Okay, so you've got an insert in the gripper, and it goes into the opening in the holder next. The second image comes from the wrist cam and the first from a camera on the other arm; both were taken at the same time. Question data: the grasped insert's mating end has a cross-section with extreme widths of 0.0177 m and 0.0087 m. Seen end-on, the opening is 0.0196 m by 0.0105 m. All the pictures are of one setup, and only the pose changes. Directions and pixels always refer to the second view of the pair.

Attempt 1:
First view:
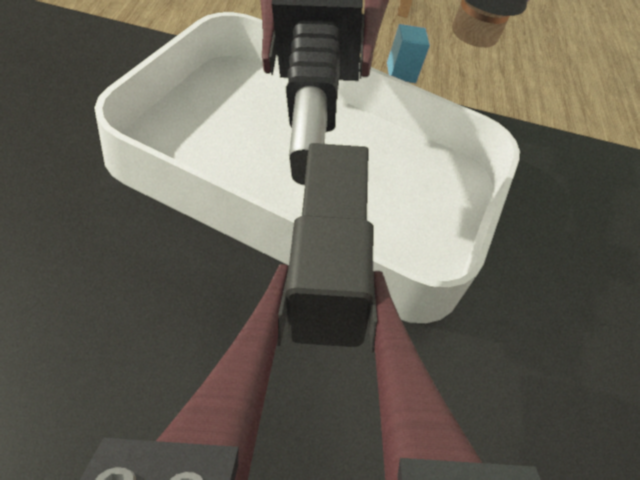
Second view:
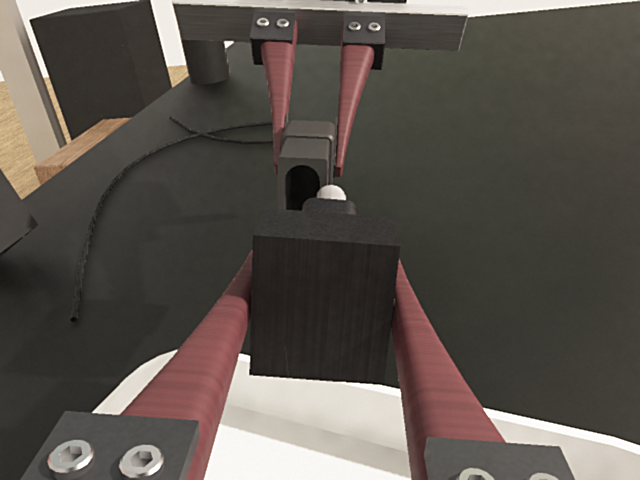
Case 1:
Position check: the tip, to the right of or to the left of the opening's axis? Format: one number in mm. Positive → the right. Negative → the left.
+8.9
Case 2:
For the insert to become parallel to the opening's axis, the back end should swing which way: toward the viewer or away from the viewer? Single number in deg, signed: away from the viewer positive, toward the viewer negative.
+5
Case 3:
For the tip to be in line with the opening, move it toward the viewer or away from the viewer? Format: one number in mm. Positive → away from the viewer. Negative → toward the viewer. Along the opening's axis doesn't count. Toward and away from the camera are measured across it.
-2.4
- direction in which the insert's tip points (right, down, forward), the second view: [0.02, -0.33, 0.95]

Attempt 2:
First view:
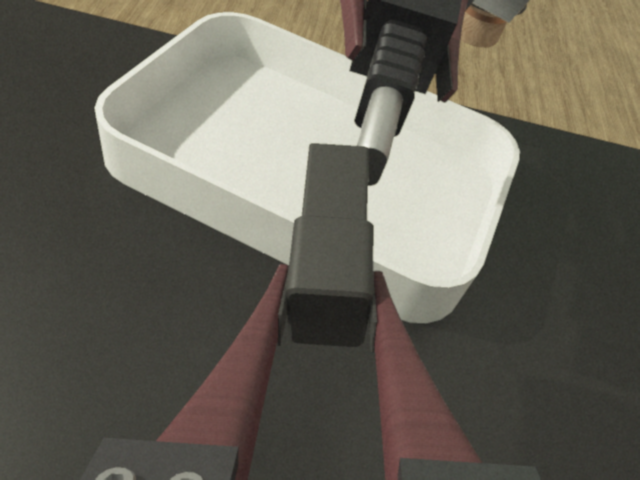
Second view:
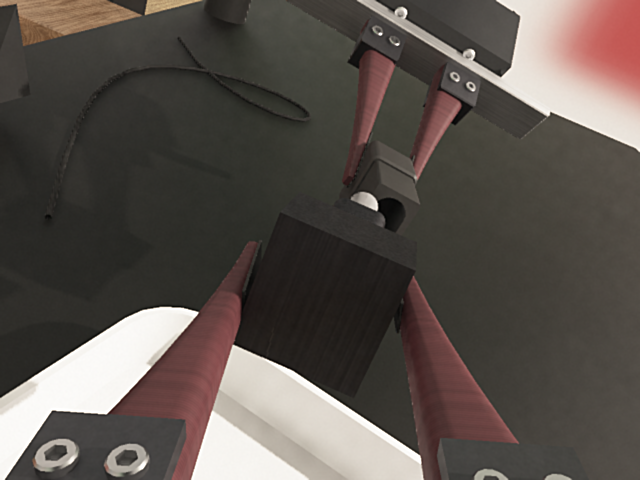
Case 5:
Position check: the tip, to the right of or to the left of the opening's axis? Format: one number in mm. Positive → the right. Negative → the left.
-6.7
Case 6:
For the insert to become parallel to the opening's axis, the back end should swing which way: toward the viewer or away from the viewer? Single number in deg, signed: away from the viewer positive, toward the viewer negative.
+9
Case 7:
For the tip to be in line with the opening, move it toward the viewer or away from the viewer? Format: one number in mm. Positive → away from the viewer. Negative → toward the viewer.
+4.3
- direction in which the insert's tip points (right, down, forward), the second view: [0.16, -0.28, 0.95]
